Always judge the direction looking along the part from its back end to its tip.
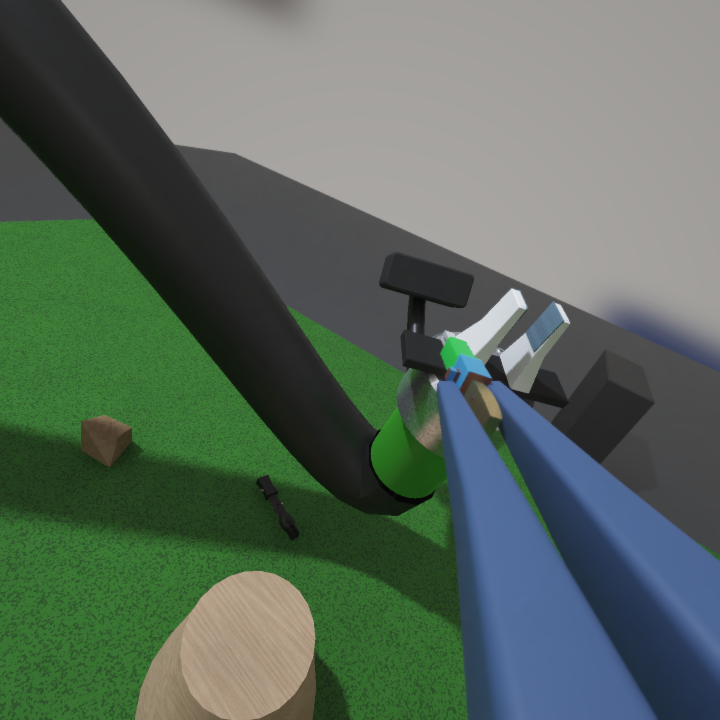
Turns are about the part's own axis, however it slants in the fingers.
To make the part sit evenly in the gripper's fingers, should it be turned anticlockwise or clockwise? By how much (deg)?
anticlockwise, 19°
